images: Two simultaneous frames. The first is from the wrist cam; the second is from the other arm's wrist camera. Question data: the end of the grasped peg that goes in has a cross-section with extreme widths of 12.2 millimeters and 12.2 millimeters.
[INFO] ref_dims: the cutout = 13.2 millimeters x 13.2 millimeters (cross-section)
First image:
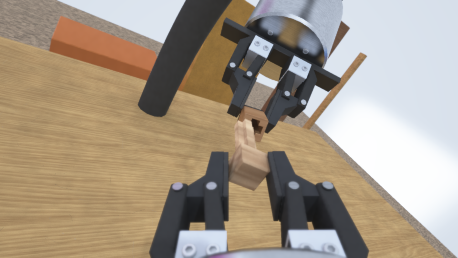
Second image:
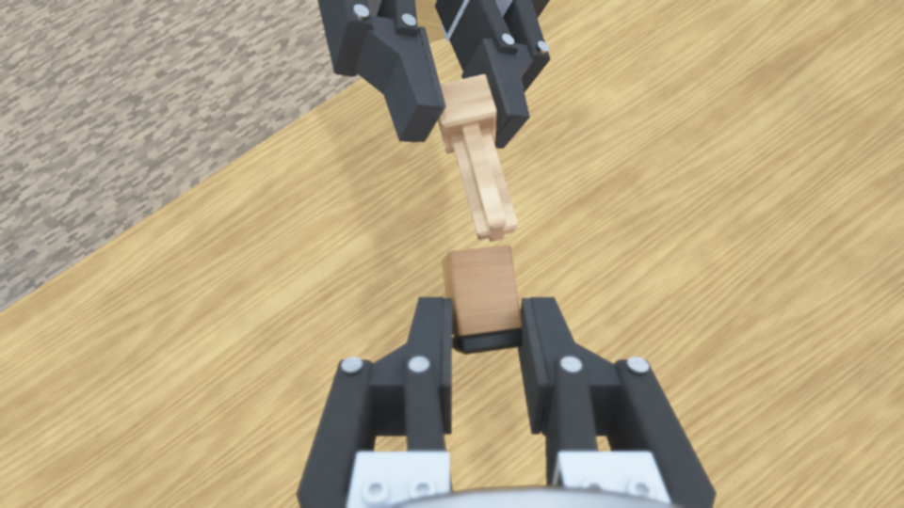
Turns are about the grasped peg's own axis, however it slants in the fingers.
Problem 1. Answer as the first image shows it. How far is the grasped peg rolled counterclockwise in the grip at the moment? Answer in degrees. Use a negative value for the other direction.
-28
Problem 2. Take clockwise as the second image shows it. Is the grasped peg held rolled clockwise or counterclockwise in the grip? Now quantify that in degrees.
28 degrees counterclockwise
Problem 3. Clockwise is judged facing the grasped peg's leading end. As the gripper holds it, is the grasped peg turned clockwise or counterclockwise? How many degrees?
28 degrees counterclockwise
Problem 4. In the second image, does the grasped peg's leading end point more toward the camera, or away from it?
Toward
